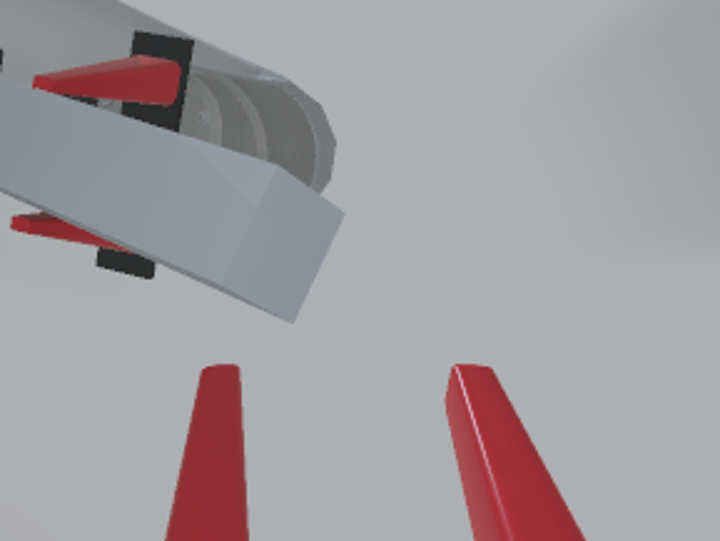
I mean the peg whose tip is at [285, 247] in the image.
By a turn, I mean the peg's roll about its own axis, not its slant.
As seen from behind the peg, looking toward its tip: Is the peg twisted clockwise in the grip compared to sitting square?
No
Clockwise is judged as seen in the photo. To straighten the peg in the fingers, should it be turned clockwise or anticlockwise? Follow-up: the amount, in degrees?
20 degrees anticlockwise
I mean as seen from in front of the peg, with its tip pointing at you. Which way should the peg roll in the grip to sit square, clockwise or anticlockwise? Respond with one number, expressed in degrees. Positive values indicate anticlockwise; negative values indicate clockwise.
20
